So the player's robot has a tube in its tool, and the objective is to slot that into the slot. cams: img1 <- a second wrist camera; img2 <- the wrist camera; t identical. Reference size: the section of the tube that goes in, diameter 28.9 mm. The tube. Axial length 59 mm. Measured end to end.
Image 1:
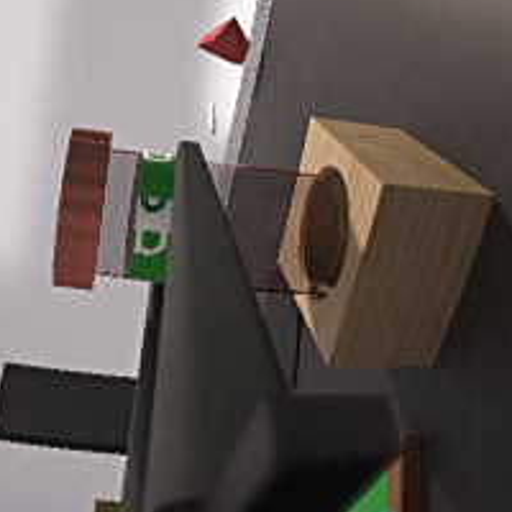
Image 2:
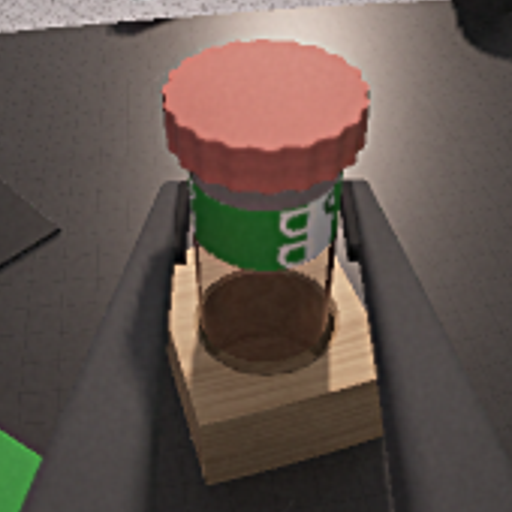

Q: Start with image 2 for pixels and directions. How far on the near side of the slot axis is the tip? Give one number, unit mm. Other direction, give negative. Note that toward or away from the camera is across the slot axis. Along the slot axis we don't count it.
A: 0
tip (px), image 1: [315, 235]
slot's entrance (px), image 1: [321, 233]
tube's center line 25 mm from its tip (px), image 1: [213, 224]
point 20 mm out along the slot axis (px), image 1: [241, 225]
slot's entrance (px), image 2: [266, 317]
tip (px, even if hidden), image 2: [264, 313]
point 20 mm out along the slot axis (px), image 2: [267, 255]
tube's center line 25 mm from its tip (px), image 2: [264, 233]
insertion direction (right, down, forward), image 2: [0.01, 0.85, 0.52]
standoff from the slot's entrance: 1 mm
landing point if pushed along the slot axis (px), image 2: [263, 317]
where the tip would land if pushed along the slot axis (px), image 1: [321, 235]
